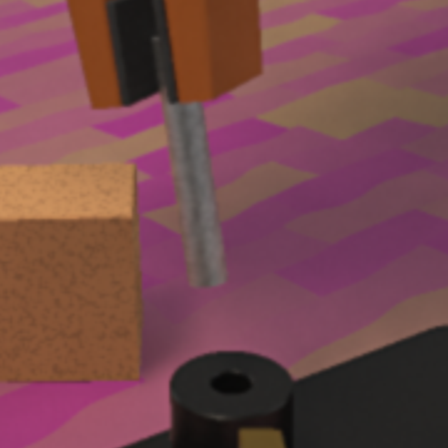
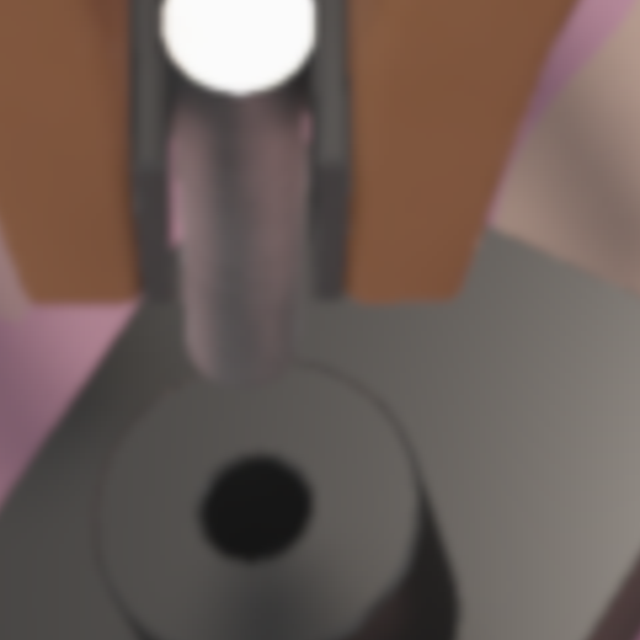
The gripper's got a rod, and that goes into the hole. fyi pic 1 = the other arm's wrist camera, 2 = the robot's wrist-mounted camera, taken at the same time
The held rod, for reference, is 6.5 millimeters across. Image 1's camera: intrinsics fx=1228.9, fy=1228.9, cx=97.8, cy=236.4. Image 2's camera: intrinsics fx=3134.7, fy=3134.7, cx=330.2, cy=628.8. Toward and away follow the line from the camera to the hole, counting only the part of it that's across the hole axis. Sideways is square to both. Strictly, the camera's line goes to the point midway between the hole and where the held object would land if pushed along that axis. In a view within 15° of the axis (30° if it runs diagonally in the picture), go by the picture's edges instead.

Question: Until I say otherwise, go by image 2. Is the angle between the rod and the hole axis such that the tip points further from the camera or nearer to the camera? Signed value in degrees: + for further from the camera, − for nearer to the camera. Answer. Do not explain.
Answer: +10

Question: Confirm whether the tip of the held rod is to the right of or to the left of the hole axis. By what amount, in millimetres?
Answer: Right, 3.6 mm

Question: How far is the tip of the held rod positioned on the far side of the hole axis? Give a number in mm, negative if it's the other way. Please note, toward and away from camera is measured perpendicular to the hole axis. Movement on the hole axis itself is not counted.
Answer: +0.5

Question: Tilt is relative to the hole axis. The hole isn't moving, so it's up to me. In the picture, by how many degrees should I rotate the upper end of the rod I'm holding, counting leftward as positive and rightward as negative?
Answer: 7°
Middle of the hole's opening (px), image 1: x=231, y=382
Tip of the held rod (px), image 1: x=208, y=281
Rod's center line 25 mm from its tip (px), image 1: x=186, y=132
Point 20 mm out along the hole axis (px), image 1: x=230, y=279
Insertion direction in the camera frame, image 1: [0.05, 0.90, 0.44]
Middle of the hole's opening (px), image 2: x=255, y=507
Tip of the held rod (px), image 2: x=243, y=335
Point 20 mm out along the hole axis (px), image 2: x=189, y=368
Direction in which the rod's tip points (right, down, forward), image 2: [-0.02, 0.26, 0.97]
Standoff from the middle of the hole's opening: 19.9 mm
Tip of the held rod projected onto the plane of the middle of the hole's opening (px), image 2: x=304, y=477
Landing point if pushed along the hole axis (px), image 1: x=210, y=383

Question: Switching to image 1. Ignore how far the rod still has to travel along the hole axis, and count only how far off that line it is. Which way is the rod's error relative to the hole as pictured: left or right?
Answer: Left
